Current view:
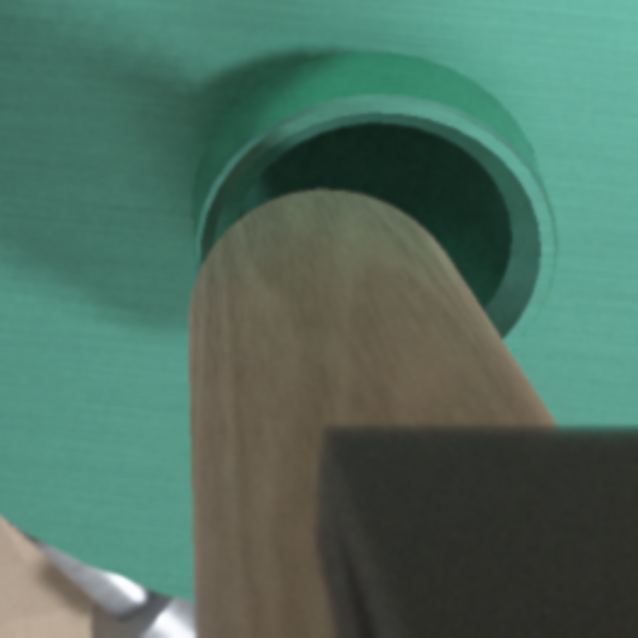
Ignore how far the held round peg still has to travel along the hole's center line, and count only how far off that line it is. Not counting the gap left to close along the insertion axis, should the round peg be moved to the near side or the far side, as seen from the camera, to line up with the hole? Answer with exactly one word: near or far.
near
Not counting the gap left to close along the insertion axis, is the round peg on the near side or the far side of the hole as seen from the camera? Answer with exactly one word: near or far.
far
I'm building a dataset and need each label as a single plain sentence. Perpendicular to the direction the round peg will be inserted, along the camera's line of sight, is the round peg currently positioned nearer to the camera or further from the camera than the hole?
It is positioned further from the camera.
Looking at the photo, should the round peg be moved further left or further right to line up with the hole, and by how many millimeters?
Further right, 5.0 mm
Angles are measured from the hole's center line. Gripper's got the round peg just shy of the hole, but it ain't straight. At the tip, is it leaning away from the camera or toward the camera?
Away
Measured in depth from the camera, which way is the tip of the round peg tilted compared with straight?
Away from the camera
